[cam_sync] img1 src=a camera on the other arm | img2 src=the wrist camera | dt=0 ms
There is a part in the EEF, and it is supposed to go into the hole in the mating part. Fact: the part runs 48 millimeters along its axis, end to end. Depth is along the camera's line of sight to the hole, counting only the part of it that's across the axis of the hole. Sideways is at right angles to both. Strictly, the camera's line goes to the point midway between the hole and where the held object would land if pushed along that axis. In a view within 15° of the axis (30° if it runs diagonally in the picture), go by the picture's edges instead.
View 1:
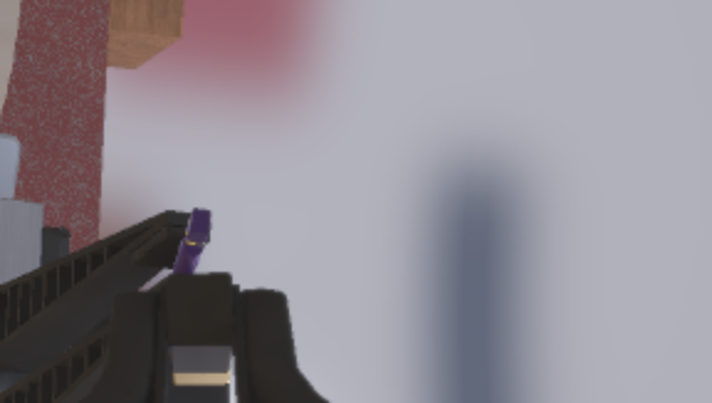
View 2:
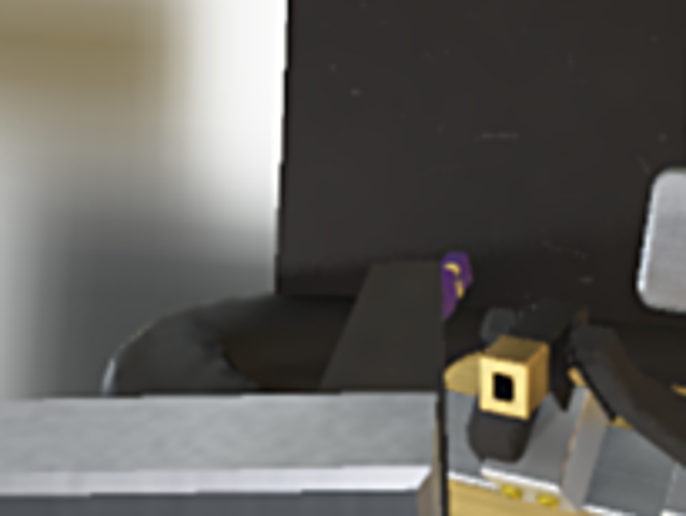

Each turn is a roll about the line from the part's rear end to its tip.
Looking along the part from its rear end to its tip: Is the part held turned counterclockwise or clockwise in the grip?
Counterclockwise
